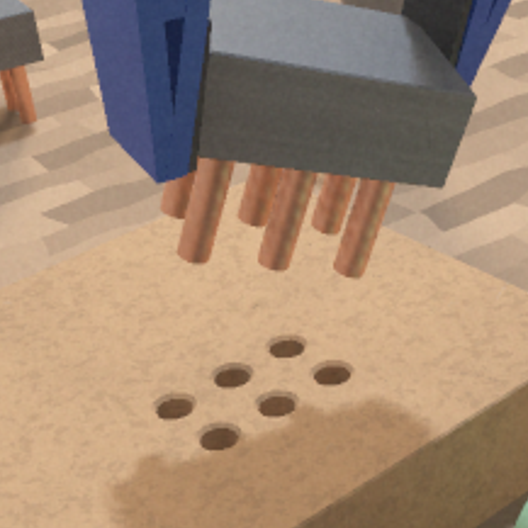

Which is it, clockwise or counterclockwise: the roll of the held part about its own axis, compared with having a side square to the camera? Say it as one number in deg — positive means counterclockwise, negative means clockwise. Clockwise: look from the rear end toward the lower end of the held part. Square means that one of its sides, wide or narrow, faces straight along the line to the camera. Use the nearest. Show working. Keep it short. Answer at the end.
Across its lower end, its midline runs from [173, 231] to [346, 248]
Square to the camera, that would run from [172, 212] to [350, 267]
So it's rolled about 23° counterclockwise
So: 23
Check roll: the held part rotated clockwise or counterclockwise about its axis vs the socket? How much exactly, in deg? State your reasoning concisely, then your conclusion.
Across its lower end, its midline runs from [173, 231] to [346, 248]
Matched to the socket, that would run from [189, 252] to [329, 228]
So it's rolled about 24° clockwise
So: Clockwise, 24°
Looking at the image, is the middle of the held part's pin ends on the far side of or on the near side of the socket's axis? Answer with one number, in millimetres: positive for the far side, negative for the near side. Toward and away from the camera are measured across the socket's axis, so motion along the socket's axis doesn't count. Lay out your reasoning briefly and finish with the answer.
Lower end at [262, 240], socket at [253, 388]
Gap along the axis ≈ 30.2 mm
Pushed straight in, it lands at [283, 405]
Its miss has a component of 20.1 px to the near side
Scale that way ≈ 3.49 px/mm
Offset = 20.1 / 3.49 = 5.8 mm
So: -5.8
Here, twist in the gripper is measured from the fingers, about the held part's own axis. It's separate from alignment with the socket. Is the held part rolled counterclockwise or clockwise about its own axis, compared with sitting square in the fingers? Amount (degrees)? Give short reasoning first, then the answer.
Across its lower end, its midline runs from [173, 231] to [346, 248]
Square in the fingers, that would run from [187, 251] to [330, 230]
So it's rolled about 22° clockwise
So: Clockwise, 22°
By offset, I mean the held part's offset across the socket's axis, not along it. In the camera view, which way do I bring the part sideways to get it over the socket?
To the left
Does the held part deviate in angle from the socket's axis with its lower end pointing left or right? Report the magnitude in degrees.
Left, 21°
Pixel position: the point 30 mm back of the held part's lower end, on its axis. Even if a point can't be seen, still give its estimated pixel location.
[318, 48]
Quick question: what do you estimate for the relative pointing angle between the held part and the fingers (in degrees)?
12°
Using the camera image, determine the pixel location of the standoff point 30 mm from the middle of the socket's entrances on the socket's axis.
[231, 226]
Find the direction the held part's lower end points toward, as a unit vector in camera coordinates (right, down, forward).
[-0.30, 0.76, 0.58]
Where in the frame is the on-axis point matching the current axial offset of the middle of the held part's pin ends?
[230, 225]
